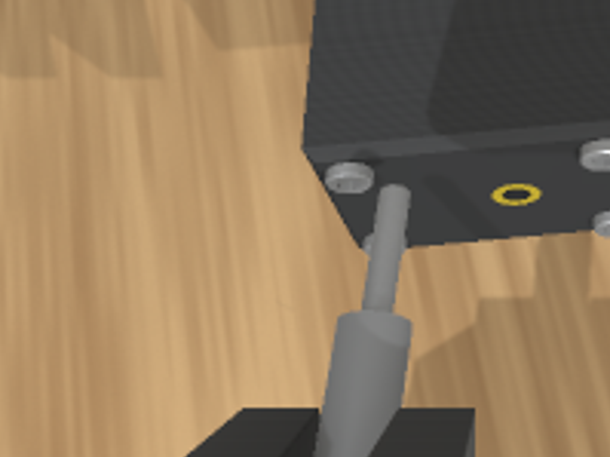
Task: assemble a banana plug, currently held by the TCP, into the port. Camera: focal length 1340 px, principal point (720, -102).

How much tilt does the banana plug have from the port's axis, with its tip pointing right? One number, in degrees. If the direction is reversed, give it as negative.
6
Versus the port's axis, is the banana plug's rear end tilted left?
yes
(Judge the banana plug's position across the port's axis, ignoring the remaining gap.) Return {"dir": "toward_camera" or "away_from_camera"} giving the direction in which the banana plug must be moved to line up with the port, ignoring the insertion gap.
{"dir": "away_from_camera"}
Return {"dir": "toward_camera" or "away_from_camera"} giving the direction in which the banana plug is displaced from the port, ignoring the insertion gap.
{"dir": "toward_camera"}
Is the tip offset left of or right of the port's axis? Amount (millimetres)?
16.6 mm left
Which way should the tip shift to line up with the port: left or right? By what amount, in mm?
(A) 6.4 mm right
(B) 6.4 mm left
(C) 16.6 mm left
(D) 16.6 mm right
D
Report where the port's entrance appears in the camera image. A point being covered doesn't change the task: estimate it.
(516, 194)
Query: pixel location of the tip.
(395, 188)
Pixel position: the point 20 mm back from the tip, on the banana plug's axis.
(372, 339)
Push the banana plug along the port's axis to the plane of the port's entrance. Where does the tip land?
(397, 145)
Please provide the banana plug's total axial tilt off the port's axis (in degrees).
6
